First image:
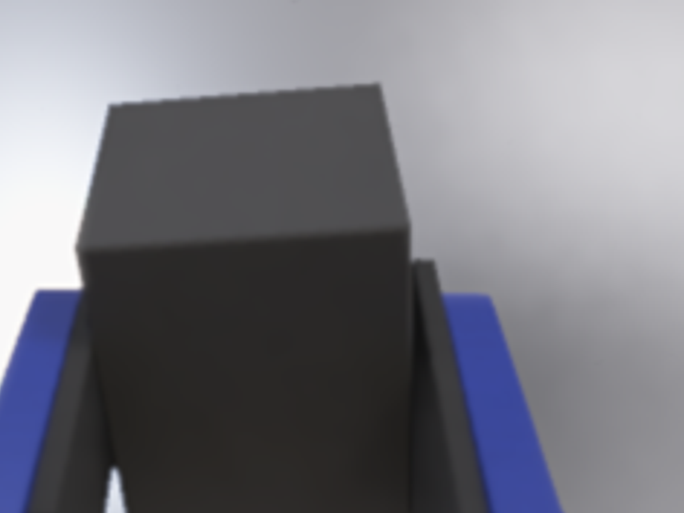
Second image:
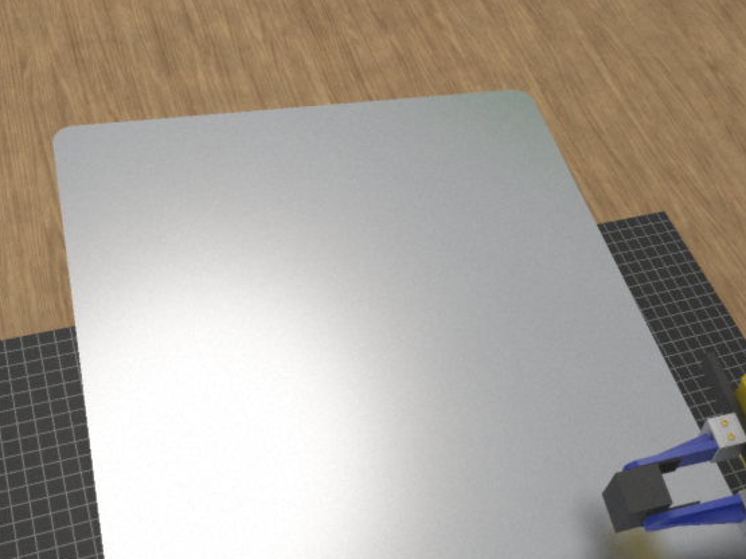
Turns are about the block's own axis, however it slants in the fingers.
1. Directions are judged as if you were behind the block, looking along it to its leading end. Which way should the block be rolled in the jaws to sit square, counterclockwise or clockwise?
clockwise
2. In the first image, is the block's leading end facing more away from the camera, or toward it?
away
